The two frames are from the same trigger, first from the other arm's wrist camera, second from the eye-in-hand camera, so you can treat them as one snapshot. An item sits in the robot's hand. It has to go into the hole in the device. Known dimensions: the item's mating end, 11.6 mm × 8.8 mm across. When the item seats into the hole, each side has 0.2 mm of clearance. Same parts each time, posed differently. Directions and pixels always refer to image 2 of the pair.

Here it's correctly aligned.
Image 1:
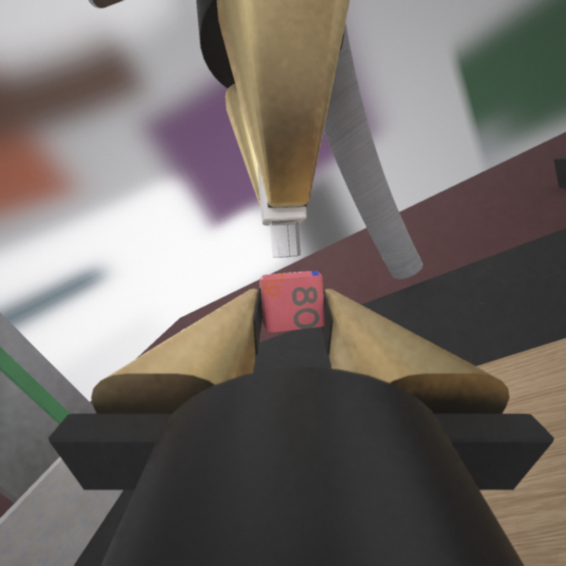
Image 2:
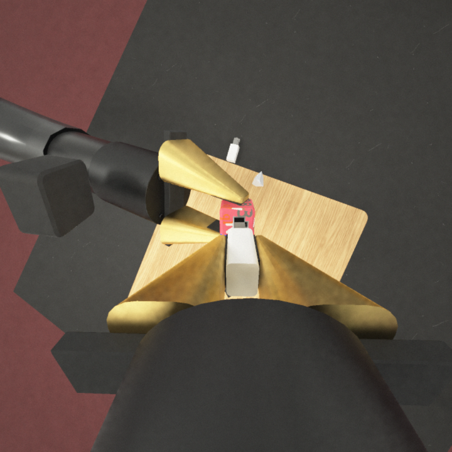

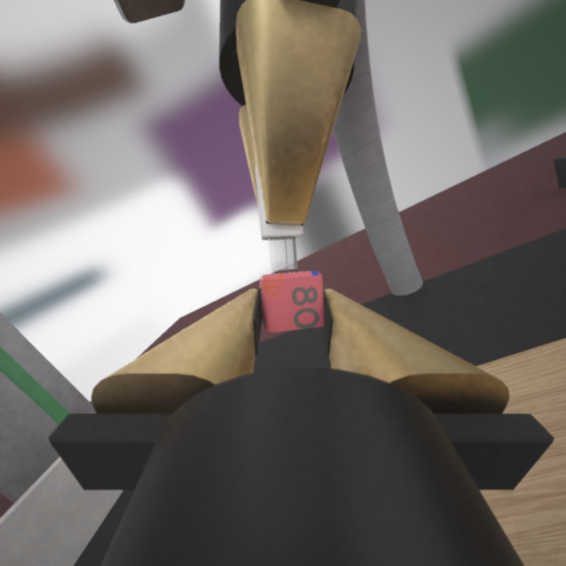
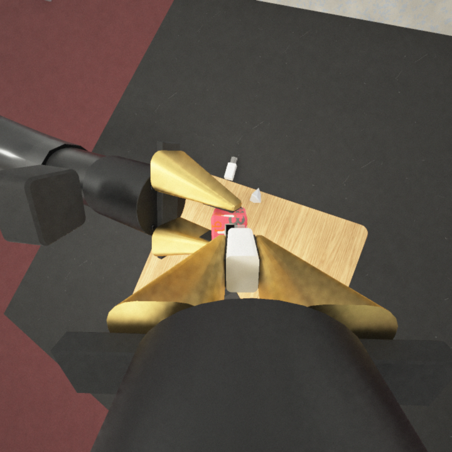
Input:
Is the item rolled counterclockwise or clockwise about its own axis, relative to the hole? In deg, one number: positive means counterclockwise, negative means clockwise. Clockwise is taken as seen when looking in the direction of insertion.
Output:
-1
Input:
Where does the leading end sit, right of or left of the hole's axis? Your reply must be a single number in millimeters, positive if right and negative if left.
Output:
5.4
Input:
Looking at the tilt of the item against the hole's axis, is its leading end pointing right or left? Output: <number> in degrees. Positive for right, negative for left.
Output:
0
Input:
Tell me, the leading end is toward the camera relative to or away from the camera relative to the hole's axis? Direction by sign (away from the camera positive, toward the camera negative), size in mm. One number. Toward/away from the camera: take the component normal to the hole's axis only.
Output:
-0.6
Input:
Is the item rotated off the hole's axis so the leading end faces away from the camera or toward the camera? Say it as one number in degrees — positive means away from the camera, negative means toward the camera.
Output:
0
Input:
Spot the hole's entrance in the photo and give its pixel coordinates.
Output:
(231, 233)
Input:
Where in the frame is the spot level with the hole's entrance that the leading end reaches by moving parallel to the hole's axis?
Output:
(239, 232)
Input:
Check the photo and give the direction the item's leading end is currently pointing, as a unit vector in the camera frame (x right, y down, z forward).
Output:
[0.04, -0.33, 0.94]

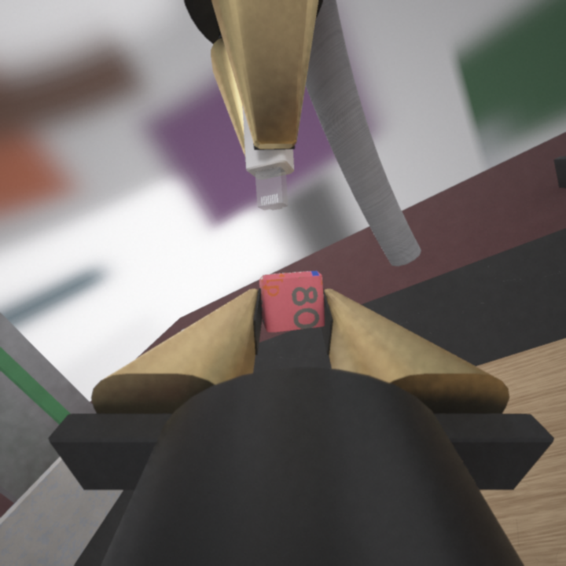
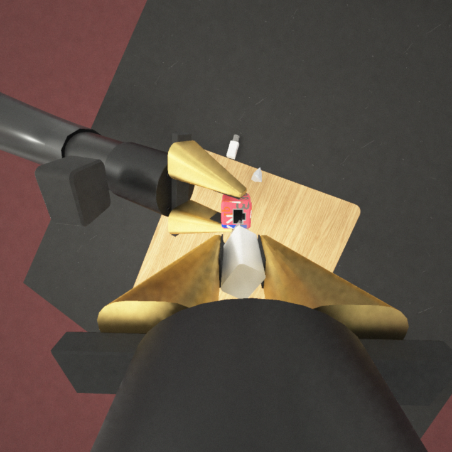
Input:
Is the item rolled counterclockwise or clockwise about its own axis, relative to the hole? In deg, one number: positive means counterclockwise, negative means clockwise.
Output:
-31
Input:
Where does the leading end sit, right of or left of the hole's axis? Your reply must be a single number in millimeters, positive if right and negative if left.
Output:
0.4
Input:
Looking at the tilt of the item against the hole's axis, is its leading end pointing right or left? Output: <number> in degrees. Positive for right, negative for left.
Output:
0
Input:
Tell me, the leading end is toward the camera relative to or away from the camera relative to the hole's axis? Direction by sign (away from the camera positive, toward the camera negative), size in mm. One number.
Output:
-4.2
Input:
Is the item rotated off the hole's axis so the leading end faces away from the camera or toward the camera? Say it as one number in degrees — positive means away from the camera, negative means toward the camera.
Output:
-1
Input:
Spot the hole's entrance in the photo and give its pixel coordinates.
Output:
(237, 216)
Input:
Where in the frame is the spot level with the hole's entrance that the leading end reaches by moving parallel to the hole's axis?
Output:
(238, 211)
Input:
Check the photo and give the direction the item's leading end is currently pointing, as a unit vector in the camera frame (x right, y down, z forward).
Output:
[0.03, -0.47, 0.88]

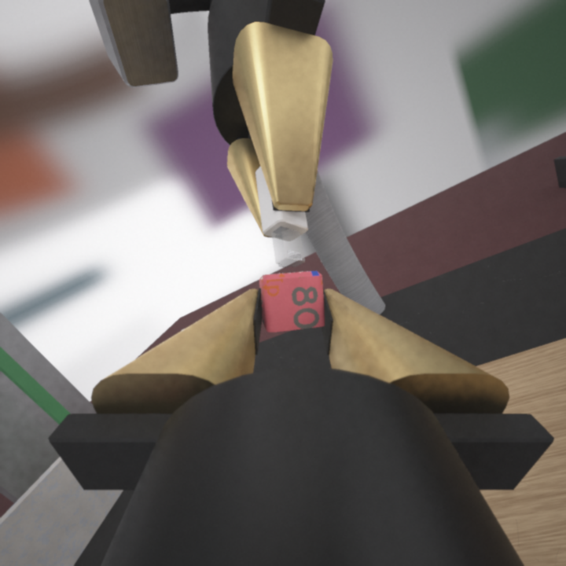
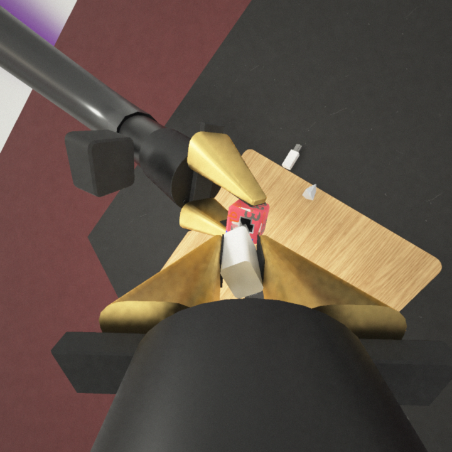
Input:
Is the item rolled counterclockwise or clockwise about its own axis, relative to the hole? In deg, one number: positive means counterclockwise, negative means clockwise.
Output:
33
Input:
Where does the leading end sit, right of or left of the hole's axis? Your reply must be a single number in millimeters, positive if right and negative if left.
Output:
-2.1
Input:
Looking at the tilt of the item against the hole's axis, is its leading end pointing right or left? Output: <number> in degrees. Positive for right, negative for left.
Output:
-20
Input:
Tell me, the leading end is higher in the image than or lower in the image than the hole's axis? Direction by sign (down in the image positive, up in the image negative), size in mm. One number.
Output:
1.1
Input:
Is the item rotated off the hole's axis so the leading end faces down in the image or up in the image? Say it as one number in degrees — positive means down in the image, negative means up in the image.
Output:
-2
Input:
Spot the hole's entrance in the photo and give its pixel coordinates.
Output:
(244, 226)
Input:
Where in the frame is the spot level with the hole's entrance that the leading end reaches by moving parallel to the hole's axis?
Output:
(241, 227)
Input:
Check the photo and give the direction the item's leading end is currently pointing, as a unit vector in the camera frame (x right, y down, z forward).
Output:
[0.04, -0.43, 0.90]

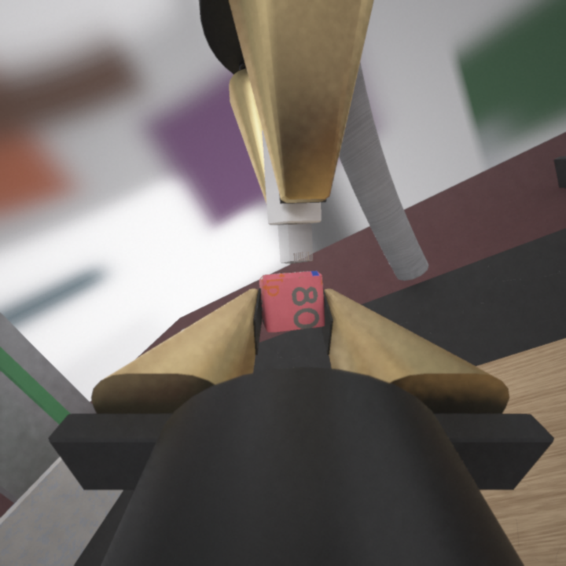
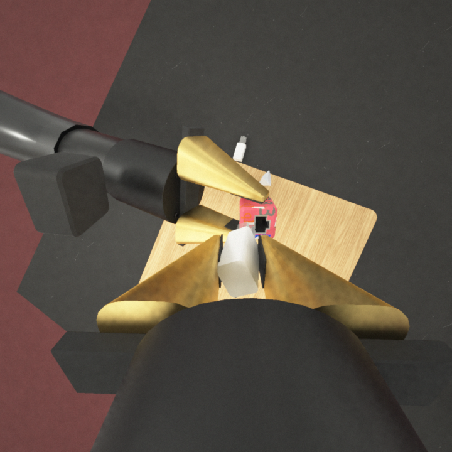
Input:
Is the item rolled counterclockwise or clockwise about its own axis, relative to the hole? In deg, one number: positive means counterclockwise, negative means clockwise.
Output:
25
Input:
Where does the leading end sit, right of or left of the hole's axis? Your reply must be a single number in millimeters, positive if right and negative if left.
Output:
-9.9
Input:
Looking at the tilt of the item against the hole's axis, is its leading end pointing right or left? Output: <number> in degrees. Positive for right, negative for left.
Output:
8
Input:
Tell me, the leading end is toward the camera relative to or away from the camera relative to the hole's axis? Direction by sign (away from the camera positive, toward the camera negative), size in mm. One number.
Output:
0.0
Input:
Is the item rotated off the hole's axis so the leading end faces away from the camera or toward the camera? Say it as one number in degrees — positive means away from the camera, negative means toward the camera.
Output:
2
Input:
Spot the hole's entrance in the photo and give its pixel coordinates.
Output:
(260, 224)
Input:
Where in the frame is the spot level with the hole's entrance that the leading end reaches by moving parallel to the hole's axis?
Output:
(245, 227)
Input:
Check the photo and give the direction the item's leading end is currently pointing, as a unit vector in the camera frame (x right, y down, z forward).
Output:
[0.17, -0.42, 0.89]

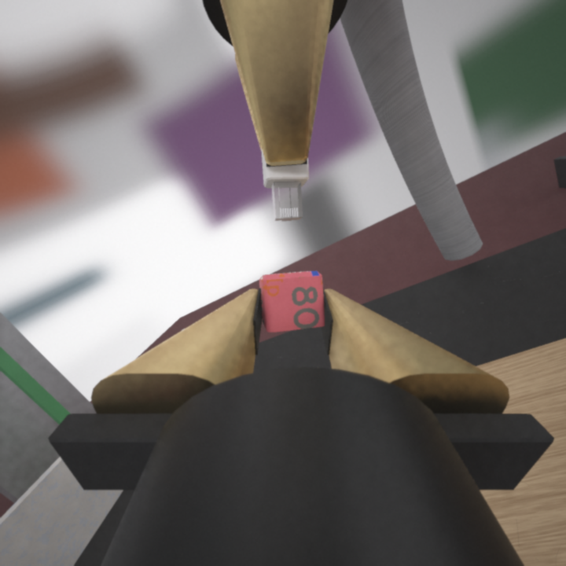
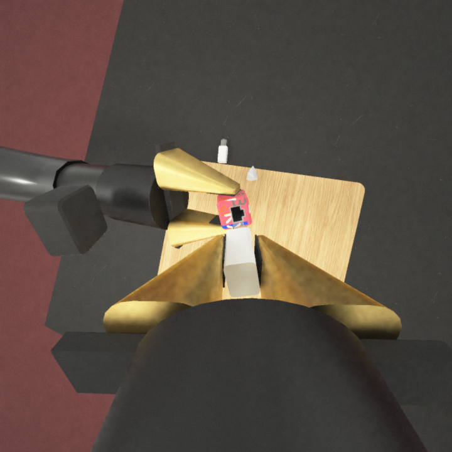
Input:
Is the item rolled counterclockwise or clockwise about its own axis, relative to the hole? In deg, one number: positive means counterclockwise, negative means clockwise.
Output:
-1
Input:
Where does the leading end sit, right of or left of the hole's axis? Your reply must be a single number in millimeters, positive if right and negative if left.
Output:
0.1
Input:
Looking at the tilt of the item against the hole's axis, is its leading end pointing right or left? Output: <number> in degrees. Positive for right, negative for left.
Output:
3
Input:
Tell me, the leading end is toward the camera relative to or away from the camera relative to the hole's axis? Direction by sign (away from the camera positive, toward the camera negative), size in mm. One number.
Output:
2.0
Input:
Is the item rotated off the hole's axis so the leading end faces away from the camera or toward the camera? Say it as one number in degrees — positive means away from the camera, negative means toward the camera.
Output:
0
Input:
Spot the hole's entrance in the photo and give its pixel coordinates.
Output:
(236, 214)
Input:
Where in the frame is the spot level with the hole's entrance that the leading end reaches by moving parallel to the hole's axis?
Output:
(237, 216)
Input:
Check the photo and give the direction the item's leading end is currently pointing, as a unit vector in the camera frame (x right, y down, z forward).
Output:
[0.04, -0.43, 0.90]
